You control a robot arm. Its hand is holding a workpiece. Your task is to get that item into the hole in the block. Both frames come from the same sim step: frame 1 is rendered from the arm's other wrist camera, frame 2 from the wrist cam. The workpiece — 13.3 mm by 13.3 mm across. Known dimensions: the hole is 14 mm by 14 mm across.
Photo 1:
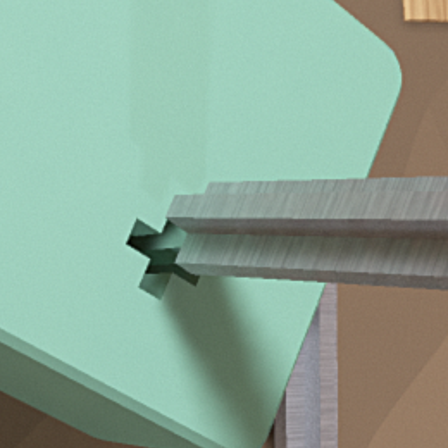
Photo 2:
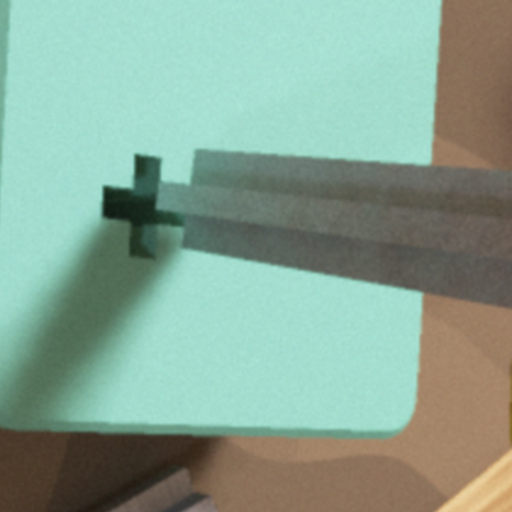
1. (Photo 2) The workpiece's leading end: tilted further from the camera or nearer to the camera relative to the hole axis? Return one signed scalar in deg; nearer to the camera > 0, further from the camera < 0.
-2

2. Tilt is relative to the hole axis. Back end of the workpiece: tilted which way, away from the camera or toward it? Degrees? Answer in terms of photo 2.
Toward the camera, 2°

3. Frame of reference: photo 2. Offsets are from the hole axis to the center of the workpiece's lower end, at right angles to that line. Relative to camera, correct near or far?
Near

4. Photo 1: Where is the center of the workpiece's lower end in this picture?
(196, 228)

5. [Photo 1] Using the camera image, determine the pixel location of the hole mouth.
(166, 252)

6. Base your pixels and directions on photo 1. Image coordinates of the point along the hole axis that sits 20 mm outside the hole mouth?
(244, 246)

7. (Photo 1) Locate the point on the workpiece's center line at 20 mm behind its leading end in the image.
(293, 229)

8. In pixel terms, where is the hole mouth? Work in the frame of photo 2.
(145, 206)

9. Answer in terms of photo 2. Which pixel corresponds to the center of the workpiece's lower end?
(195, 199)

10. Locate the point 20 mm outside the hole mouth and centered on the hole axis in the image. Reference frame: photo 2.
(233, 196)

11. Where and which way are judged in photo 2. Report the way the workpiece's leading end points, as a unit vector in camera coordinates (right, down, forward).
[-0.48, -0.19, 0.86]

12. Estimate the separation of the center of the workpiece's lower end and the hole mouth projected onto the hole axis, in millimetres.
7.2 mm

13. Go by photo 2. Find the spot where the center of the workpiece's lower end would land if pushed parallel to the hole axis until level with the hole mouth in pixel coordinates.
(165, 203)

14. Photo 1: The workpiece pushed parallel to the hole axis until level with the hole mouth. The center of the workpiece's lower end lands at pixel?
(170, 231)
